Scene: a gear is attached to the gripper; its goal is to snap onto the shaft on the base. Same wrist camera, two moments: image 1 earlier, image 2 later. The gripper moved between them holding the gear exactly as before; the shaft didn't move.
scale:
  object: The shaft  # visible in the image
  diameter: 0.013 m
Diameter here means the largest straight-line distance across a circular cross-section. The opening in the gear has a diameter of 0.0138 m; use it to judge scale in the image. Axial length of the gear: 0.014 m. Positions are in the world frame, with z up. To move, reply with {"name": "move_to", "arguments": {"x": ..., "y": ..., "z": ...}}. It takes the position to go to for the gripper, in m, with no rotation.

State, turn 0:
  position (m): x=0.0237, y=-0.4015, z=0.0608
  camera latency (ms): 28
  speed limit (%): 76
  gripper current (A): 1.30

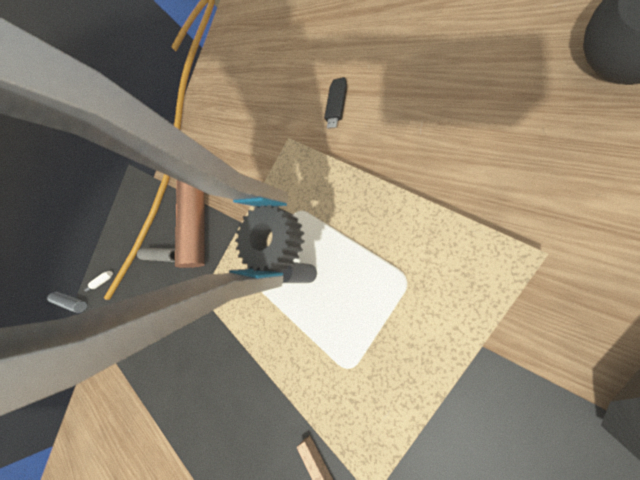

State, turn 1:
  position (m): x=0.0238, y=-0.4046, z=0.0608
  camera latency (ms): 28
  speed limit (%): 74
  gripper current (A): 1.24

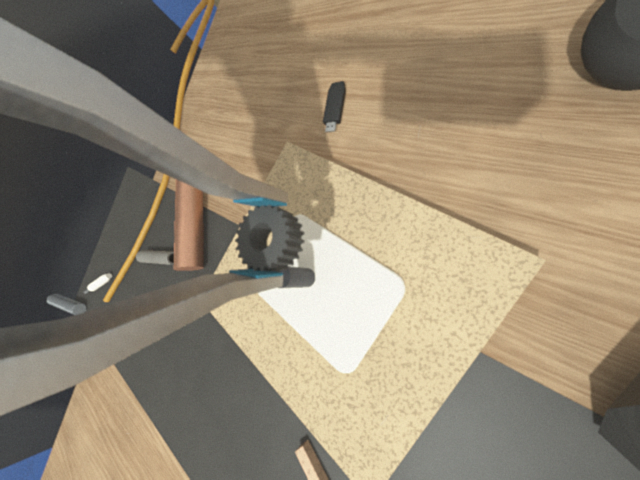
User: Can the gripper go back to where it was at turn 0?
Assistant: {"name": "move_to", "arguments": {"x": 0.0237, "y": -0.4015, "z": 0.0608}}
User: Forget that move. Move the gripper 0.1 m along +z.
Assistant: {"name": "move_to", "arguments": {"x": 0.0238, "y": -0.4046, "z": 0.1608}}
